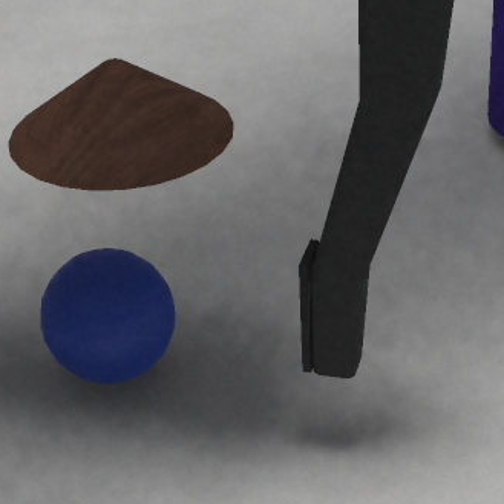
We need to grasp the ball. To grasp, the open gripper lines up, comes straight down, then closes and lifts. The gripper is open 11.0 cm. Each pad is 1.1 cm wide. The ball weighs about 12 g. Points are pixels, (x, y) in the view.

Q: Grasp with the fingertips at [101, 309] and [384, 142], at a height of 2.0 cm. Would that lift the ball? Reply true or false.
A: false
